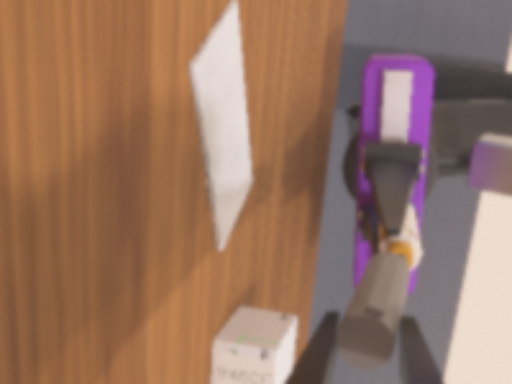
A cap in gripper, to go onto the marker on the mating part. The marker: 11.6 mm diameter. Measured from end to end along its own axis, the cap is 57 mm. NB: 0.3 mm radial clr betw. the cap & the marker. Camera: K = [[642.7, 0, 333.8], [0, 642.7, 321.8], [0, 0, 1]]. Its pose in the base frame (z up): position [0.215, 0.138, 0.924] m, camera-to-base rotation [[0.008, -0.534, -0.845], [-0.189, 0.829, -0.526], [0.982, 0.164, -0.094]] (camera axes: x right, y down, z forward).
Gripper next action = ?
Swing the cap's back end 6 degrees right, pivoting on its leading end. Move the cap 5 mm right and 5 mm away from the camera. Then slide it straight on.

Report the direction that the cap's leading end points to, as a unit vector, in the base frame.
[-0.55, -0.83, 0.03]

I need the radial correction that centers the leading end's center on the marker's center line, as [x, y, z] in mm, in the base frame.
[-3.9, 2.1, 5.7]

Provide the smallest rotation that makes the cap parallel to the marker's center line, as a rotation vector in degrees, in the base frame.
[5, -3, 0]
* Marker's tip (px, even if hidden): (400, 265)
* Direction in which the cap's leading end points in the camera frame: [0.18, -0.39, 0.90]
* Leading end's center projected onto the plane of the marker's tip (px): (387, 252)
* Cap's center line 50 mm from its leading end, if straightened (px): (387, 333)
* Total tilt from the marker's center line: 6 degrees
